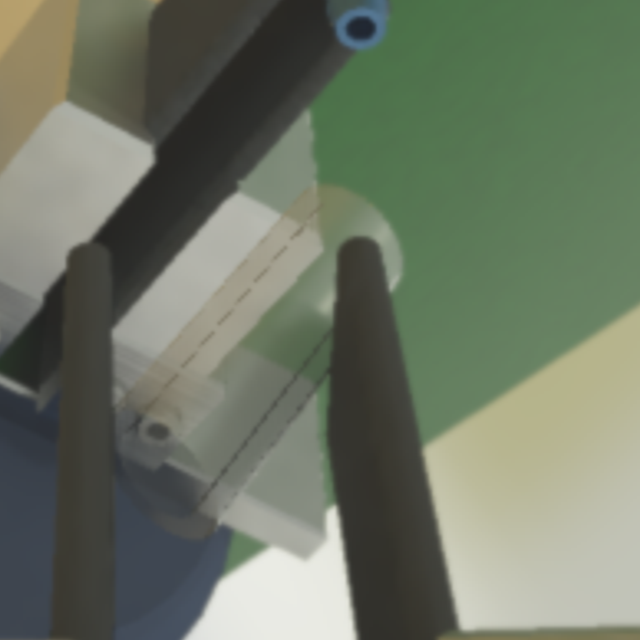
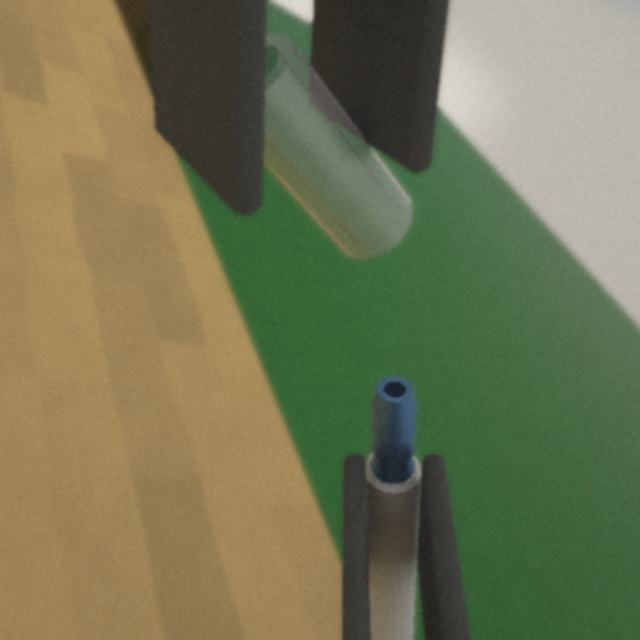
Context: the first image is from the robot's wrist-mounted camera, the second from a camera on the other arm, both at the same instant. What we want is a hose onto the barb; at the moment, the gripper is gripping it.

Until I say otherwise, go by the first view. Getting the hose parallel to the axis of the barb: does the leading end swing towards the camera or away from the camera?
Towards
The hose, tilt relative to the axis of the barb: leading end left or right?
Right
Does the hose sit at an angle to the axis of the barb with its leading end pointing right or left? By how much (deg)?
Right, 34 degrees
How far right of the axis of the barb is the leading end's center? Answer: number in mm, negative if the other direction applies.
-3.9
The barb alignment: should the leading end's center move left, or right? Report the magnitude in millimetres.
Right, 3.9 mm
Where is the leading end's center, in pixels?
(348, 236)
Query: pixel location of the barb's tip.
(360, 28)
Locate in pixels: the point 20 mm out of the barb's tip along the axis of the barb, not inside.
(385, 172)
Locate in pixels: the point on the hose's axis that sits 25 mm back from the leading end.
(172, 456)
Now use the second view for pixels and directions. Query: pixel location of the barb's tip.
(394, 389)
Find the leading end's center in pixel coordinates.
(376, 224)
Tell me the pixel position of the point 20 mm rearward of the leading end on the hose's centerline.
(286, 114)
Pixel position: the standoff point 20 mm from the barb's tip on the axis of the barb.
(398, 263)
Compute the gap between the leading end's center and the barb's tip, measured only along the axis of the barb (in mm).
27.0 mm
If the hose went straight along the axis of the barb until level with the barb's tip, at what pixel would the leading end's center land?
(373, 402)
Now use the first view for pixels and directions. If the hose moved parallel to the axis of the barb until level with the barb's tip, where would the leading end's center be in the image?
(322, 31)
